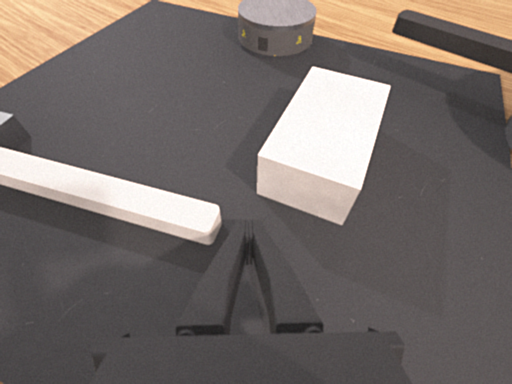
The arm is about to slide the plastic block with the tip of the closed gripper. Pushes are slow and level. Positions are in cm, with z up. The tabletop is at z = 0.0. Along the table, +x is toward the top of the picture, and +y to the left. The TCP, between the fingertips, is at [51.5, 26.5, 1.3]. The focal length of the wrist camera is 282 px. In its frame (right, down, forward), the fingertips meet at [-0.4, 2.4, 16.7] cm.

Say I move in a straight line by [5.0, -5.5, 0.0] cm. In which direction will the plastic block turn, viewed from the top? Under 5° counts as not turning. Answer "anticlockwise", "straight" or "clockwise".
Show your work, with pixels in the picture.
The push goes from [249, 232] to [329, 169].
In the picture, it goes mostly right.
The center of mass is at [325, 137]. Projected to the push's height, it's at [324, 144].
The push's line passes below the center of mass.
Pushing right, below the center of mass, turns it counterclockwise.
Answer: anticlockwise

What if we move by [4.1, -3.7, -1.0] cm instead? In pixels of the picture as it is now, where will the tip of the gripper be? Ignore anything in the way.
[301, 188]

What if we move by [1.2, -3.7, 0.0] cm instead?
[309, 215]
